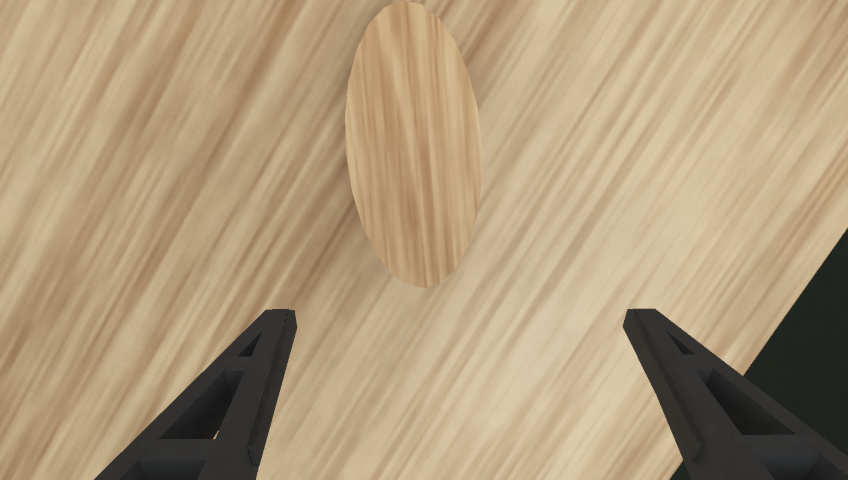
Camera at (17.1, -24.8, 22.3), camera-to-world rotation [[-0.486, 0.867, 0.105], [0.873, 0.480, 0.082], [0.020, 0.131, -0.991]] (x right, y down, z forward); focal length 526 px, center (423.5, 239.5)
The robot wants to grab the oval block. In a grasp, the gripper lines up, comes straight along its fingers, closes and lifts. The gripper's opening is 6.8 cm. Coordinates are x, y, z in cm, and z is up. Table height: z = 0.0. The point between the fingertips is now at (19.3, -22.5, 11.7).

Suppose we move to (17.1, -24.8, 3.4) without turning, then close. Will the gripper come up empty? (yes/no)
yes

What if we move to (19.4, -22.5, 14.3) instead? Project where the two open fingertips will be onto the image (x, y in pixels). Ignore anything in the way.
(256, 369) and (687, 367)

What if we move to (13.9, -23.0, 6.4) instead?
(405, 102) and (635, 104)
